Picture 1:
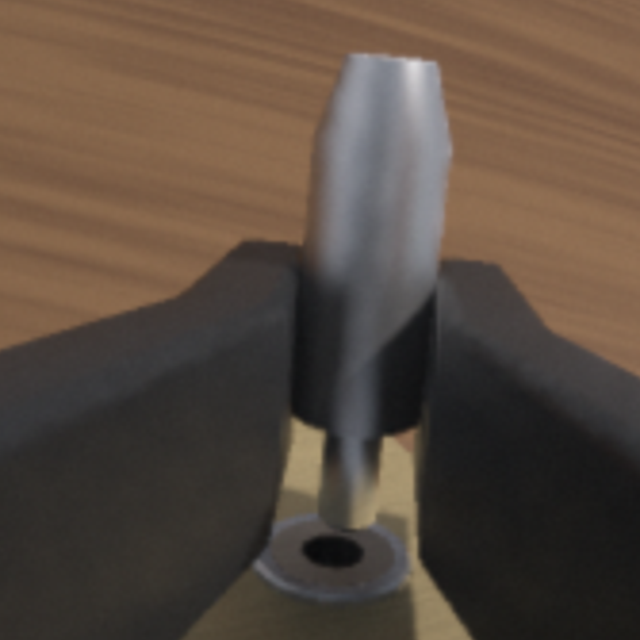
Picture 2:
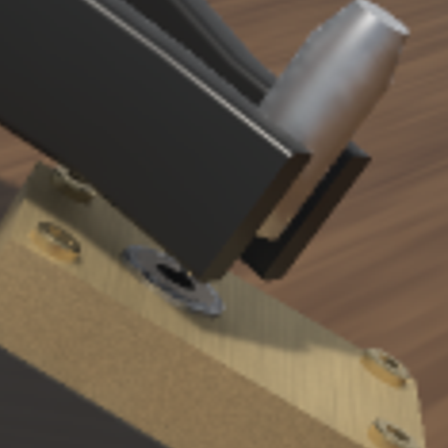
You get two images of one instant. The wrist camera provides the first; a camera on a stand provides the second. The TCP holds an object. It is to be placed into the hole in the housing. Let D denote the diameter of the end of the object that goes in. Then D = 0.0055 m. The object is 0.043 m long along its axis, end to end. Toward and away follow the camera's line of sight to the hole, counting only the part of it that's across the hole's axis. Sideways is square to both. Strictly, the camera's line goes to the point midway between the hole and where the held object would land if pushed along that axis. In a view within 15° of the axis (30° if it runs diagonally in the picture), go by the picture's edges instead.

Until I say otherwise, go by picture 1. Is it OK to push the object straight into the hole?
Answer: Not yet. Tilt the object's back end 4° toward the camera, pivoting on its tip. Move the object 1.0 mm left and 2.2 mm toward the camera. Then push it straight in.
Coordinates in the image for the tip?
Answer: (345, 523)
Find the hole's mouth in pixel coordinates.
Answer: (332, 551)
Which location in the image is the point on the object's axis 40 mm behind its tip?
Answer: (388, 87)
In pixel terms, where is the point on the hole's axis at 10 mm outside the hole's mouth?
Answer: (340, 455)
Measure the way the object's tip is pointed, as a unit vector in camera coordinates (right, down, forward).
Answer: [-0.11, 0.94, 0.32]
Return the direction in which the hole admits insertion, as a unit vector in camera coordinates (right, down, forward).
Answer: [-0.12, 0.92, 0.38]
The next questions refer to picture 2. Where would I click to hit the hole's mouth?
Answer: (175, 276)
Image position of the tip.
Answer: (192, 275)
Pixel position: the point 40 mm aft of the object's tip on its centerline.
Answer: (370, 31)
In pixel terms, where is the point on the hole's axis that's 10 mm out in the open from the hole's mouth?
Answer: (214, 215)
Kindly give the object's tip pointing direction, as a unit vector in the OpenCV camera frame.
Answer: [-0.50, 0.81, 0.30]
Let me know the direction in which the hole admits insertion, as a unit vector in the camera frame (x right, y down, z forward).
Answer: [-0.46, 0.85, 0.26]
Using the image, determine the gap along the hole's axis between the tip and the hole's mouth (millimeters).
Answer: 1.9 mm
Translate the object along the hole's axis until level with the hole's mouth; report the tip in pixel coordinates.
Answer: (184, 287)
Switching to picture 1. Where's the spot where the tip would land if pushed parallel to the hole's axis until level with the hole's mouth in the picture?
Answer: (344, 540)
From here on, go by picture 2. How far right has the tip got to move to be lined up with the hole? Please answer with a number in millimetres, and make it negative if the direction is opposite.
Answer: -1.7
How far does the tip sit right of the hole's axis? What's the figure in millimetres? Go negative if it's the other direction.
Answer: 1.7
